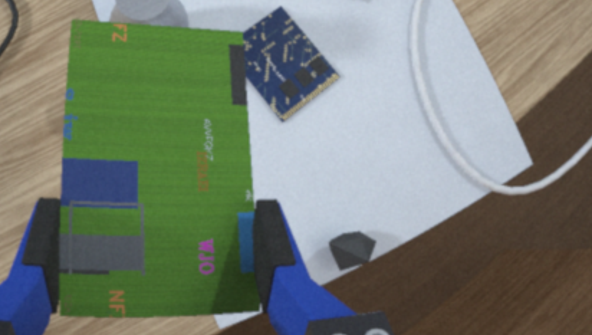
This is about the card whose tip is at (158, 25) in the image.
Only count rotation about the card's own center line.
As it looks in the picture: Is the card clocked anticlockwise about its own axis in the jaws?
No
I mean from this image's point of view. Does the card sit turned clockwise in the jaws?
Yes
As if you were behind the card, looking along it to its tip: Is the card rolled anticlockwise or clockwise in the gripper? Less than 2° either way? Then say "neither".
Clockwise
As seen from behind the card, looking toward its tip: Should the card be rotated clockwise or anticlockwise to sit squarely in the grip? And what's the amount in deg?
Anticlockwise, 7.8°
